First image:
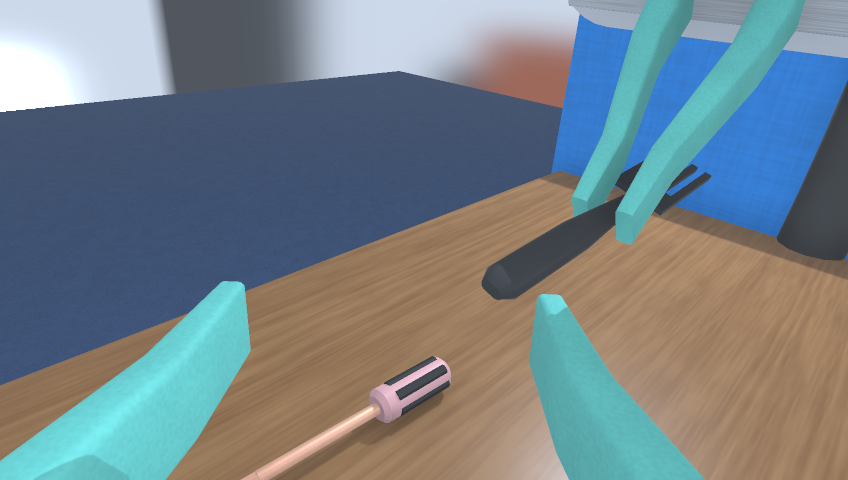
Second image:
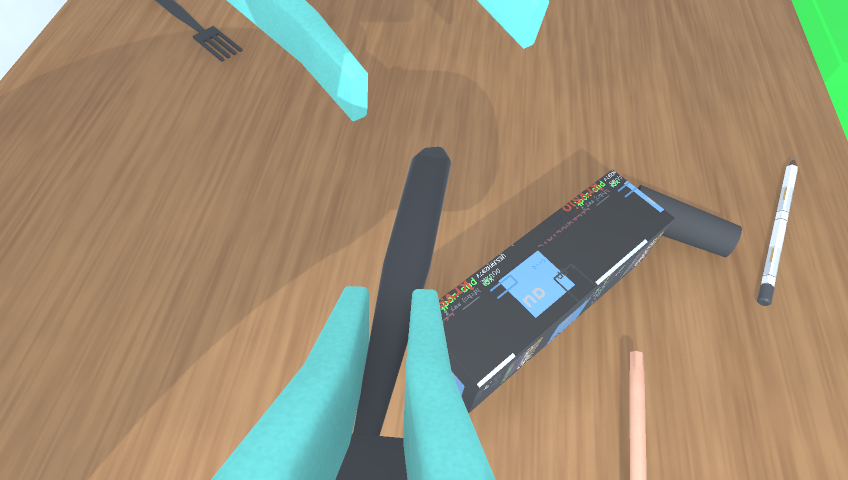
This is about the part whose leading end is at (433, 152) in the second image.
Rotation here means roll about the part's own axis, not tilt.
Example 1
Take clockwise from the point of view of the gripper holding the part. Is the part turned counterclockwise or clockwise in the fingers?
Counterclockwise
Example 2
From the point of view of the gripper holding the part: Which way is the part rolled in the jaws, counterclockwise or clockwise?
Counterclockwise
